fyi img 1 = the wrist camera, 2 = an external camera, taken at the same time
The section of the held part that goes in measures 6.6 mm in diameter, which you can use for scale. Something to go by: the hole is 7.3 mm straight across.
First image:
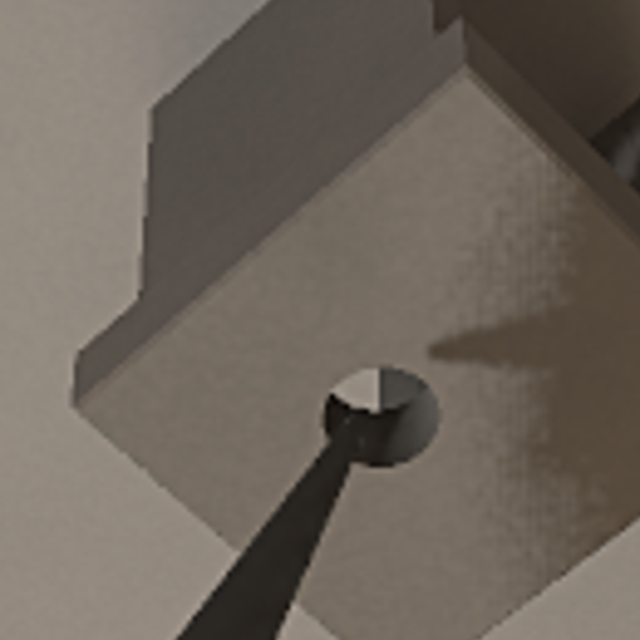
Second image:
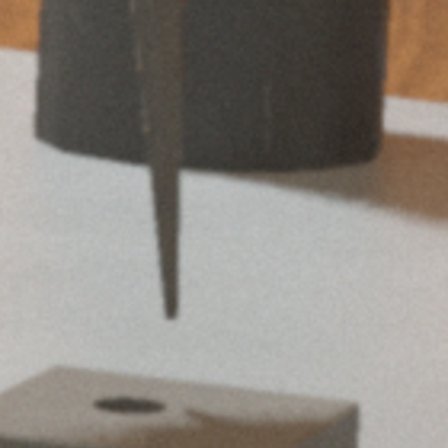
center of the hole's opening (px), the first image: (381, 418)
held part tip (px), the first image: (361, 417)
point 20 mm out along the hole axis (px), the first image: (390, 597)
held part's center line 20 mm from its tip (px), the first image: (262, 583)
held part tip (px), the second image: (171, 319)
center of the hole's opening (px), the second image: (129, 405)
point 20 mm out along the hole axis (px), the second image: (139, 203)
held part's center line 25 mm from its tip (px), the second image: (160, 68)
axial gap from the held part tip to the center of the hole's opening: 8.0 mm
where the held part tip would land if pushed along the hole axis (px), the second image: (167, 399)
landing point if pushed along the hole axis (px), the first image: (358, 350)

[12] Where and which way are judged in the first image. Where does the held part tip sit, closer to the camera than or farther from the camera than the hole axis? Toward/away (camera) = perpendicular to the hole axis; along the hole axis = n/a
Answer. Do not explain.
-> closer

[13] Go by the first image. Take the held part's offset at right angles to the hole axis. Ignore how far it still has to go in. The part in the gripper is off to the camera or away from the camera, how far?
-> To the camera, 5.0 mm.

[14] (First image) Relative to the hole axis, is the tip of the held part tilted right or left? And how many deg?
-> right, 16.8°

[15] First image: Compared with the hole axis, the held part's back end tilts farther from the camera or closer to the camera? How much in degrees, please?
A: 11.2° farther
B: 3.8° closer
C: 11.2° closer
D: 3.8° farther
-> B

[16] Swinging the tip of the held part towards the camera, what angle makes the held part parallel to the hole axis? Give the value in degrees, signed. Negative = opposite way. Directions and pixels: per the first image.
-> 3.8

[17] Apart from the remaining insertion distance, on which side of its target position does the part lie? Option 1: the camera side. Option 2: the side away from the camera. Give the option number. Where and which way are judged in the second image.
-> 2

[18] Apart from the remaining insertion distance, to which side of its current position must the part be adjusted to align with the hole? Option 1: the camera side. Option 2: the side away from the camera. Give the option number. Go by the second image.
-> 1

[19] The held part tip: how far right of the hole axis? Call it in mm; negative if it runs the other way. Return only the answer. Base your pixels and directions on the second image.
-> 3.7

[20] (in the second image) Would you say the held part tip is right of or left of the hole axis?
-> right

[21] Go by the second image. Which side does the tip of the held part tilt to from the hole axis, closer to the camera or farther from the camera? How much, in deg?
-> closer, 16.4°

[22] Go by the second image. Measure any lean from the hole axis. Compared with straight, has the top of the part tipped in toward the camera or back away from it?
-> It has tipped 16.4 degrees back away from the camera.
